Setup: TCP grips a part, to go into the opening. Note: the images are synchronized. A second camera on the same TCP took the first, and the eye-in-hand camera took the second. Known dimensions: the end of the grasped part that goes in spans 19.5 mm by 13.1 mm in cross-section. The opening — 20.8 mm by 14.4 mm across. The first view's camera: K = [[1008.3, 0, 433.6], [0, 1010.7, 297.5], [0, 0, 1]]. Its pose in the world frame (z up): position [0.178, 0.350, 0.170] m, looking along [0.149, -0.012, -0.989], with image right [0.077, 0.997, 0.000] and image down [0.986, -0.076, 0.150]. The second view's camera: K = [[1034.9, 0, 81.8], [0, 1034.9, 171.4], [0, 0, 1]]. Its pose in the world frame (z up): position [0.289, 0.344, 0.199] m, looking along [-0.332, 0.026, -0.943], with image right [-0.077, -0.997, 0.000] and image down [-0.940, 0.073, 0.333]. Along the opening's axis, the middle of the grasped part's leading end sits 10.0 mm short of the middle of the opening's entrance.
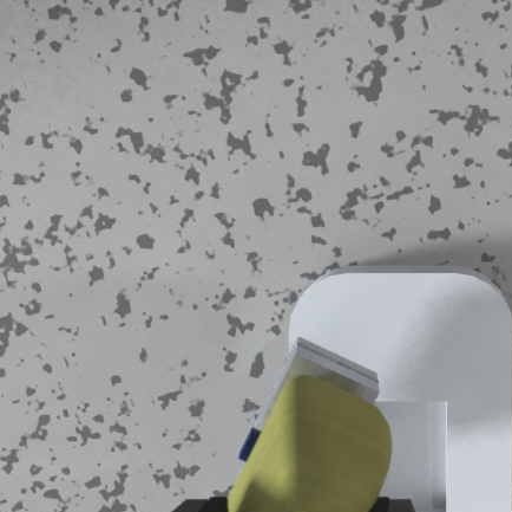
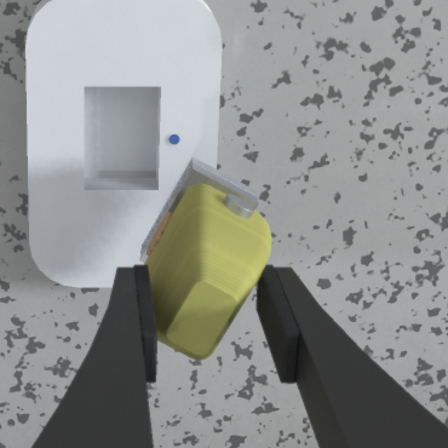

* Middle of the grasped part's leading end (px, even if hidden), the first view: (309, 408)
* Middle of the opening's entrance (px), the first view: (403, 463)
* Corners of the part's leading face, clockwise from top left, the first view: (299, 338), (373, 372), (319, 475), (246, 443)
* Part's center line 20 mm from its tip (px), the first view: (306, 459)
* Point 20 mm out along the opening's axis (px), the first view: (398, 506)
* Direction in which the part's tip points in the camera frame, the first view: [-0.10, -0.23, 0.97]
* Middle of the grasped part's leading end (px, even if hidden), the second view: (197, 216)
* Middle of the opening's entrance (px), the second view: (121, 139)
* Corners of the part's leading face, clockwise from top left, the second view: (192, 158), (252, 190), (202, 272), (144, 242)
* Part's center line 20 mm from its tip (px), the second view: (199, 251)
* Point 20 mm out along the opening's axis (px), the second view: (126, 174)
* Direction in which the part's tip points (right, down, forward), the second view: [0.10, -0.25, 0.96]
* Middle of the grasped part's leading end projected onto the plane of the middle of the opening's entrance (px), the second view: (192, 197)
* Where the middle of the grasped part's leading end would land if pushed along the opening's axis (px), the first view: (317, 392)
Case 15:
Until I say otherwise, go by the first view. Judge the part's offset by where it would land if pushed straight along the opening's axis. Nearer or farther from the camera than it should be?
nearer
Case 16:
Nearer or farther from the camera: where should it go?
farther
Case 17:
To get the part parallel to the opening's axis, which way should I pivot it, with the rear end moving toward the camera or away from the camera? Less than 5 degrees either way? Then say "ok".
ok
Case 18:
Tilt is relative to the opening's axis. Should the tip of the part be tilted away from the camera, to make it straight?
Yes
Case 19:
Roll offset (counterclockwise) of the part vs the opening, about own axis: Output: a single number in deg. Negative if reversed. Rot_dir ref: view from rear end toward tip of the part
-27.3
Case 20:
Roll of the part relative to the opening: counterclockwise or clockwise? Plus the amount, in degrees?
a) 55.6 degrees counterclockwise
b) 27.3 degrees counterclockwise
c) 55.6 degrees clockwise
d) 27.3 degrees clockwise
d
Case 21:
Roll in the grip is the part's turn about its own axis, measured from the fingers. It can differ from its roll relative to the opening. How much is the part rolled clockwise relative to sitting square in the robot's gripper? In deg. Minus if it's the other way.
27.6
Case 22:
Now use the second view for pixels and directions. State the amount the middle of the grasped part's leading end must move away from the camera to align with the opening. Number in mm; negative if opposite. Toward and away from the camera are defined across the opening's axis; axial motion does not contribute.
-14.6
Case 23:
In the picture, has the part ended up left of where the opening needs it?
No
